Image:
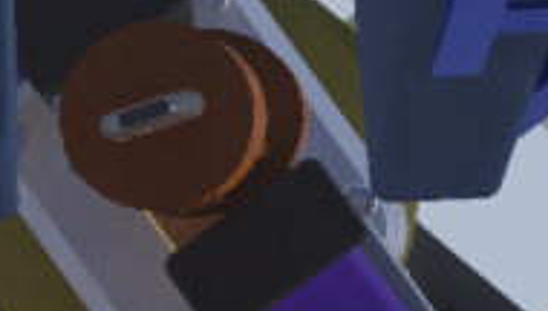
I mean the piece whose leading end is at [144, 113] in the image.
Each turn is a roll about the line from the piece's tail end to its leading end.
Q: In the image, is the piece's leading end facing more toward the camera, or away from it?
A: toward
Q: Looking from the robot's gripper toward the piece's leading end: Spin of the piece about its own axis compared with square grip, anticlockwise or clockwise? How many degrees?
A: anticlockwise, 18°
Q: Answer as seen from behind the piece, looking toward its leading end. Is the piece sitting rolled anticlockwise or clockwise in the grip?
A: anticlockwise
